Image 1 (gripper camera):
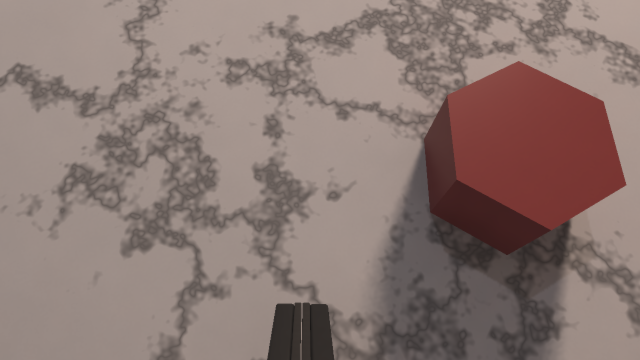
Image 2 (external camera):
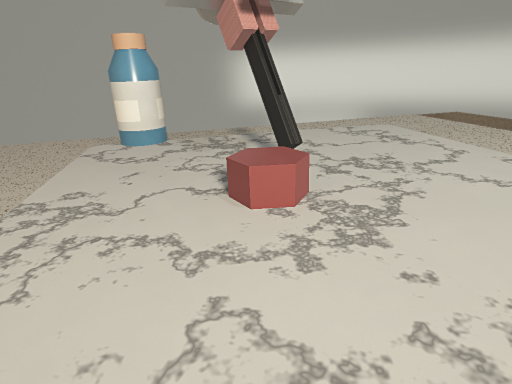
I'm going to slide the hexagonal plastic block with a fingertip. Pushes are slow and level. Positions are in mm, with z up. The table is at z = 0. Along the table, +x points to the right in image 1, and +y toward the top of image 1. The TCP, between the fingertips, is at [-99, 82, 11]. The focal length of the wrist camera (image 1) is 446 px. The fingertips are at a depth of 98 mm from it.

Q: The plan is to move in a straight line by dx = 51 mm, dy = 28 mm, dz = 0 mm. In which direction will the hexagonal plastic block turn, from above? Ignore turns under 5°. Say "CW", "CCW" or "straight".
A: CCW

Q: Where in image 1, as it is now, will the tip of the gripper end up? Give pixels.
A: [510, 215]

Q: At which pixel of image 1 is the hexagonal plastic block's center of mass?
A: [512, 159]

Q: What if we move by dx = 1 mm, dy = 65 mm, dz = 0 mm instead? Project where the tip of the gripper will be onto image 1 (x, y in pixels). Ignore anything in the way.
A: [310, 86]

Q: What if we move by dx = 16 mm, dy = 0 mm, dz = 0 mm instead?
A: [372, 336]
